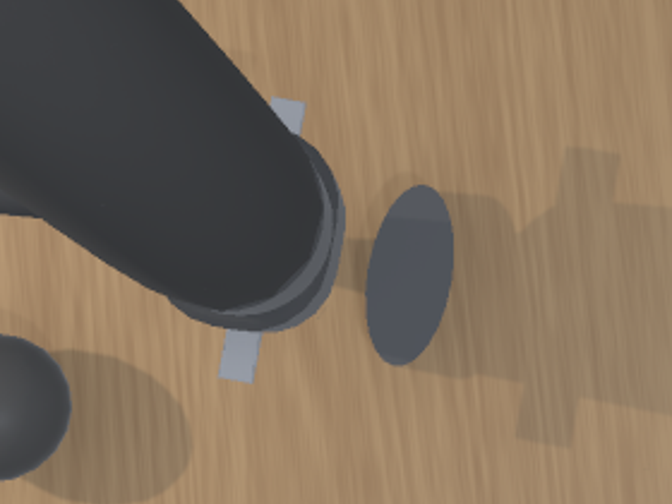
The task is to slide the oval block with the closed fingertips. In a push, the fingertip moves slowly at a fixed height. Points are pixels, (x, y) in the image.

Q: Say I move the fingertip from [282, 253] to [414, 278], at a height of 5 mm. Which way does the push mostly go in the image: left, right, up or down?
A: right

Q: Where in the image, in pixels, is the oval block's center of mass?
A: [409, 276]

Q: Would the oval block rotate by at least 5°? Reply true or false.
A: false
